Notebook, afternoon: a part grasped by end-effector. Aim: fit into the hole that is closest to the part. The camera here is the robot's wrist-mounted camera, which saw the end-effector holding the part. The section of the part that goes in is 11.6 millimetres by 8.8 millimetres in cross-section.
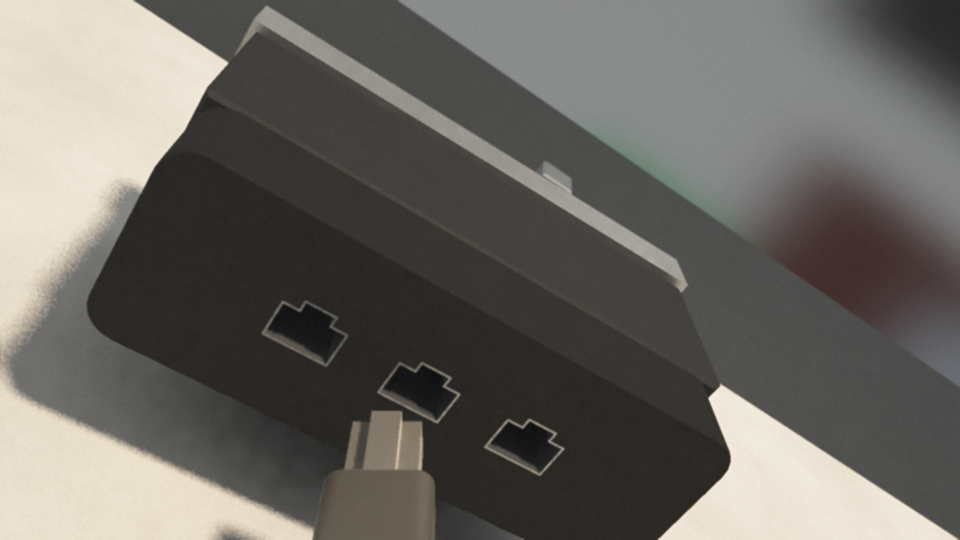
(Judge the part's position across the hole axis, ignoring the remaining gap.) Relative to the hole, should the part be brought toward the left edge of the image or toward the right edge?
It should be brought toward the right edge.
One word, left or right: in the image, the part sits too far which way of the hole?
left
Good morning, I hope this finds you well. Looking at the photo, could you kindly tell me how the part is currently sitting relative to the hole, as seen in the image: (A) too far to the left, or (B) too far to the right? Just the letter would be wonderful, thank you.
A
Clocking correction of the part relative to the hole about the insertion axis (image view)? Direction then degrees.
CW 33 deg
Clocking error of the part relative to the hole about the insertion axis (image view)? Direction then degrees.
CCW 33 deg
